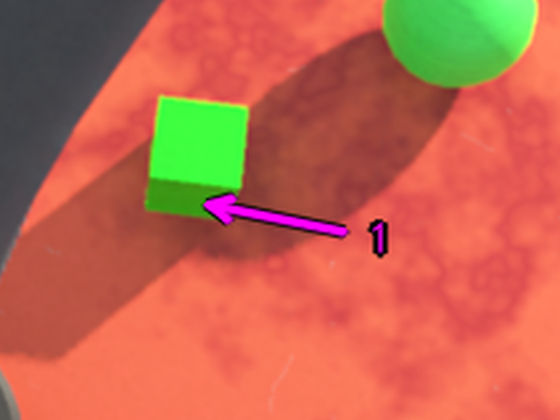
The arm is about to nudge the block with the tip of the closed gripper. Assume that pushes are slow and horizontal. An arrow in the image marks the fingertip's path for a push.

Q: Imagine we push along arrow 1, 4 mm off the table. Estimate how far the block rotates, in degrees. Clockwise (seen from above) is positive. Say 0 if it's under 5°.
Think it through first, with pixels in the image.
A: The push goes from (343, 231) to (209, 204).
In the image, it goes mostly left.
The center of mass is at (195, 159). Projected to the push's height, it's at (192, 172).
The push's line passes below the center of mass.
Pushing left, below the center of mass, turns it clockwise.
Answer: 36
